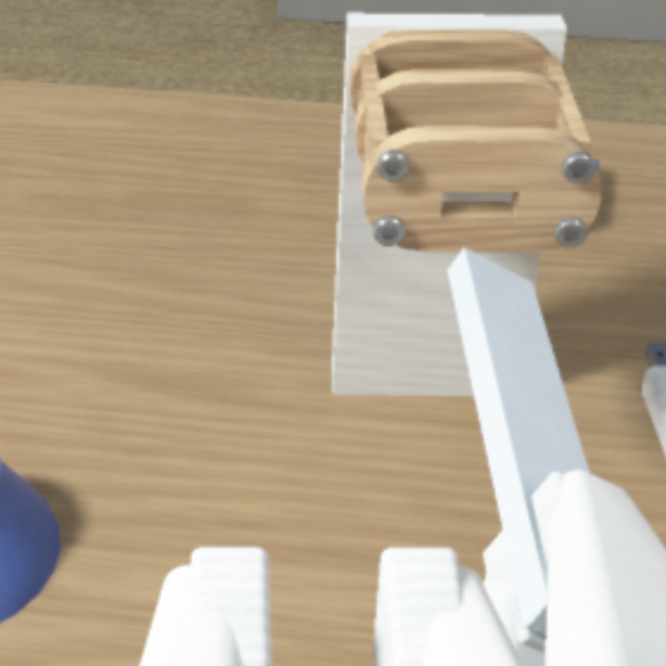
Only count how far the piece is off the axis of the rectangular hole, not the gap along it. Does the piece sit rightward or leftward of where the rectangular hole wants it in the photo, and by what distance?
Leftward, 1 mm
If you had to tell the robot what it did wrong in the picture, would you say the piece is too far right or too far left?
I'd say it's too far left.
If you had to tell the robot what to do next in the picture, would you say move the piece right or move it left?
I'd say move it right.
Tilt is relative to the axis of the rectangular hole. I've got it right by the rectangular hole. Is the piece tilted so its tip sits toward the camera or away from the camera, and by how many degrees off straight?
Tip away from the camera, 2°
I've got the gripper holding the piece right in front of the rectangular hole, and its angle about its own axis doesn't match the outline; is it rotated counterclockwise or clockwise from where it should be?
It's rotated 29° clockwise from where it should be.
